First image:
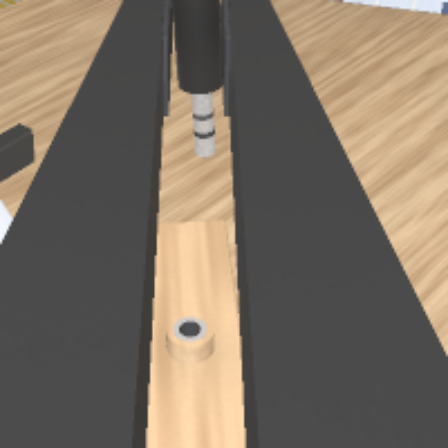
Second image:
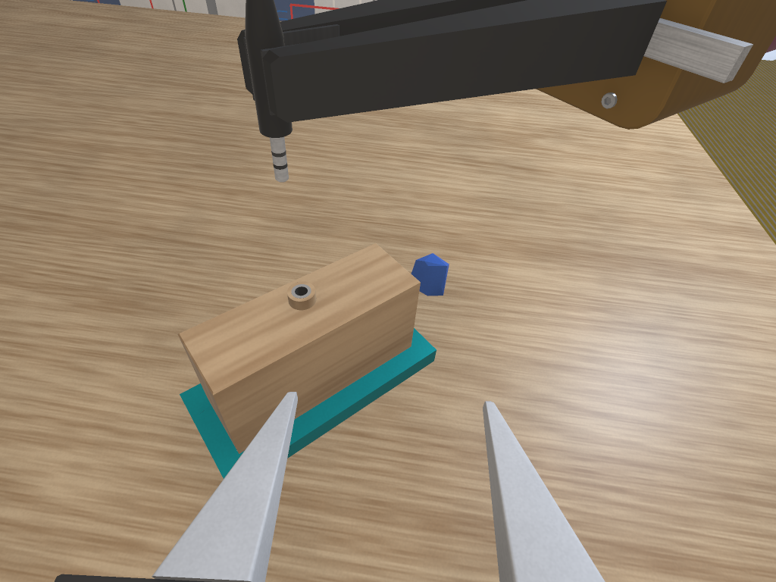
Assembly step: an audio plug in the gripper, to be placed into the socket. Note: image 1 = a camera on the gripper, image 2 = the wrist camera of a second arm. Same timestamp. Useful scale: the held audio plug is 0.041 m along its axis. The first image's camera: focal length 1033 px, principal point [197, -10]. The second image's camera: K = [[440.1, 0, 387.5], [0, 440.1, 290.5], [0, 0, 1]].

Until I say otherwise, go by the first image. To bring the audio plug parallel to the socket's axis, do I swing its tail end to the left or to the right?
right

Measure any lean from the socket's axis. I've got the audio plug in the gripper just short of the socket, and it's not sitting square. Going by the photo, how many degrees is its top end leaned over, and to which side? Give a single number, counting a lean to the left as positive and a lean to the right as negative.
3°
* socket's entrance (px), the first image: [190, 329]
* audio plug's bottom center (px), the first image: [205, 153]
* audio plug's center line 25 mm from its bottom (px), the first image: [197, 23]
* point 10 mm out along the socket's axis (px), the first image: [189, 287]
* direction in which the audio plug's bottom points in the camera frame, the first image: [0.06, 0.90, 0.42]
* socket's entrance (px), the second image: [301, 291]
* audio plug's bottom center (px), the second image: [282, 179]
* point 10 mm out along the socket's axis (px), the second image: [298, 268]
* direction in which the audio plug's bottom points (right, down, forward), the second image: [-0.07, 0.66, 0.75]
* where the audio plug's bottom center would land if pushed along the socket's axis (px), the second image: [296, 285]
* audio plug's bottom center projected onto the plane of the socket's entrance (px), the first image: [207, 329]
